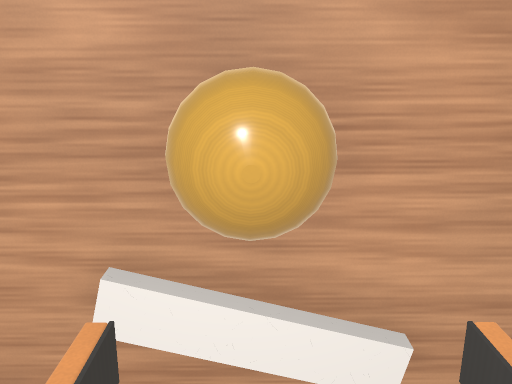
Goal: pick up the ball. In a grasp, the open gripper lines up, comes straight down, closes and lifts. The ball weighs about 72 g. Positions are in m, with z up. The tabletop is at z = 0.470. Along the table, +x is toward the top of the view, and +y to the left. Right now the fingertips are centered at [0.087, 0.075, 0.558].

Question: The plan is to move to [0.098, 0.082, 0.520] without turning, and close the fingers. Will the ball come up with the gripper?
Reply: No.

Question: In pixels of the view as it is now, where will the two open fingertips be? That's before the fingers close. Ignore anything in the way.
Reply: [128, 257] and [397, 257]
